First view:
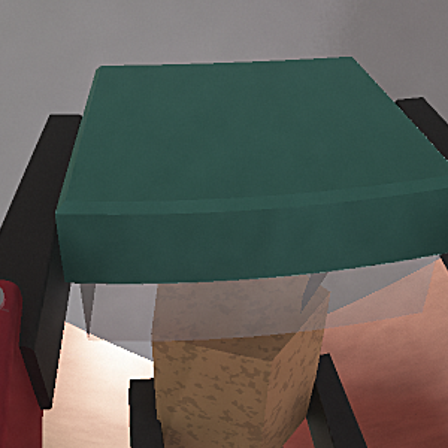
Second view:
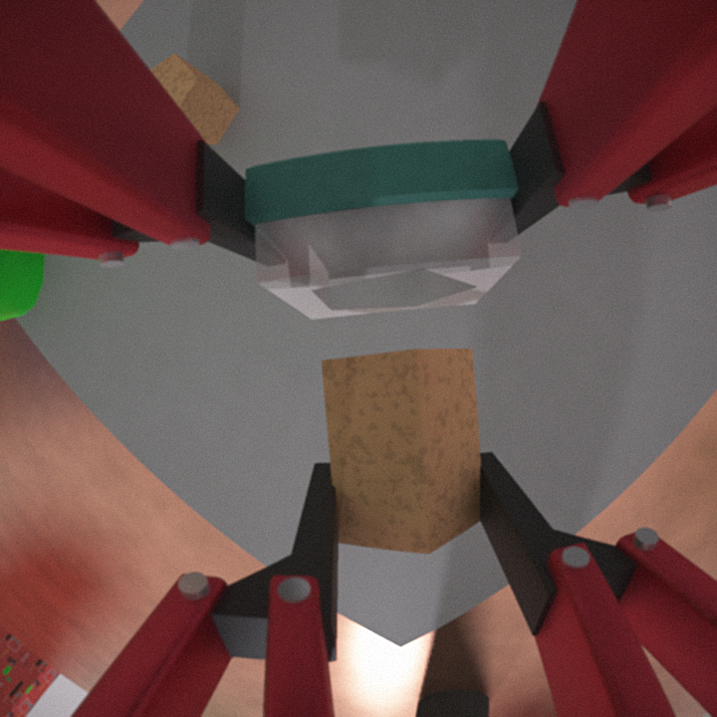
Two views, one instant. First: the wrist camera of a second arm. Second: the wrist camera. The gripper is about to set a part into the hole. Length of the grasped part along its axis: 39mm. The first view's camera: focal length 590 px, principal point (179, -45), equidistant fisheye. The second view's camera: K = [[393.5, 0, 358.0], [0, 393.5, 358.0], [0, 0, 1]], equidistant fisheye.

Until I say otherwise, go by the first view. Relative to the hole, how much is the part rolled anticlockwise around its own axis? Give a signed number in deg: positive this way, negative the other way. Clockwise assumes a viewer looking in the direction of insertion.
5

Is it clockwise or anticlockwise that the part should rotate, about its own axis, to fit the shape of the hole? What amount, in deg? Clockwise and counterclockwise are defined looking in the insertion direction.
5° clockwise

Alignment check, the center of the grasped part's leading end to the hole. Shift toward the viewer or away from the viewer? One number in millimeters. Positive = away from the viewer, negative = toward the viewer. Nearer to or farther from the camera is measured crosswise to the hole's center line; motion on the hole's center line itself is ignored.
-1.2

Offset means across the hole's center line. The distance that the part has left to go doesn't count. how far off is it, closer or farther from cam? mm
farther, 1.2 mm

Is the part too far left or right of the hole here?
left

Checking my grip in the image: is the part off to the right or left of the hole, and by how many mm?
Left, 0.9 mm
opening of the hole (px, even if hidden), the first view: (242, 241)
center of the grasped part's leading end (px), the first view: (234, 295)
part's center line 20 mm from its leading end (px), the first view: (231, 365)
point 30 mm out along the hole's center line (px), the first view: (236, 357)
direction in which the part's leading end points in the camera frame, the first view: [-0.02, -0.99, -0.17]
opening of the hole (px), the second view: (391, 294)
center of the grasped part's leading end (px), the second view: (394, 356)
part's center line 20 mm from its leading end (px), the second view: (402, 445)
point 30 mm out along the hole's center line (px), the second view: (403, 429)
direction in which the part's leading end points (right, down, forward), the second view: [-0.08, -0.99, 0.06]
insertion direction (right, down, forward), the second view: [-0.08, -0.99, 0.06]
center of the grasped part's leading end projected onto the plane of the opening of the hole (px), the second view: (388, 295)
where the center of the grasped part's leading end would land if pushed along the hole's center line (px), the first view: (237, 237)

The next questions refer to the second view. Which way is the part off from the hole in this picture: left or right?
left

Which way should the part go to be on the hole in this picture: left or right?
right
